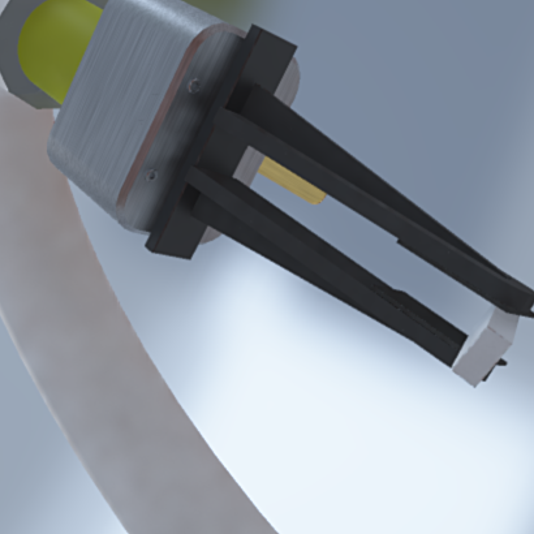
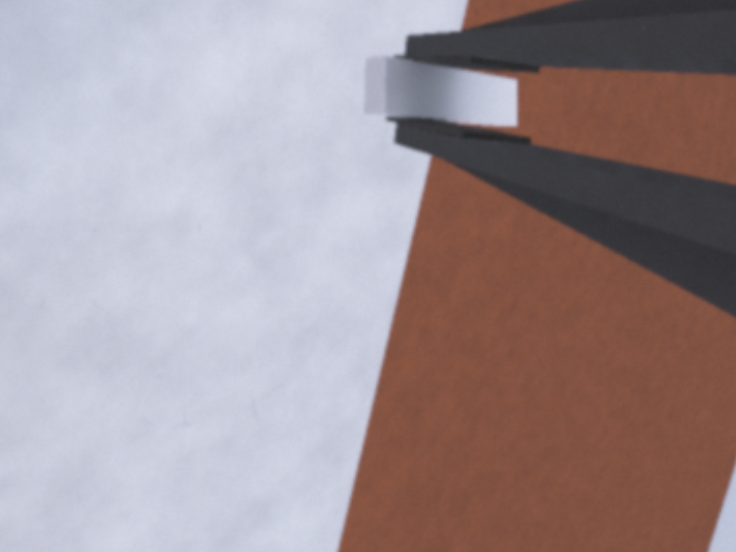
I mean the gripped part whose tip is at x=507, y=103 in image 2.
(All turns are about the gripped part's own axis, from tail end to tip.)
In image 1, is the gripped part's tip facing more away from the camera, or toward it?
toward
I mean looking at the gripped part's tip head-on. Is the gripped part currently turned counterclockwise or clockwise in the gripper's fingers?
clockwise
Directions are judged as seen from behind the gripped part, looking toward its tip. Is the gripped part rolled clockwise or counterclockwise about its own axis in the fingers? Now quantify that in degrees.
counterclockwise, 7.5°
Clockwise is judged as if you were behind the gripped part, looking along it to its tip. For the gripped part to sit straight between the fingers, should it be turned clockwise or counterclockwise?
clockwise
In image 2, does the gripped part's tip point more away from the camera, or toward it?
away
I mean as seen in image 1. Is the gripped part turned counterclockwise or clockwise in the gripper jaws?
clockwise
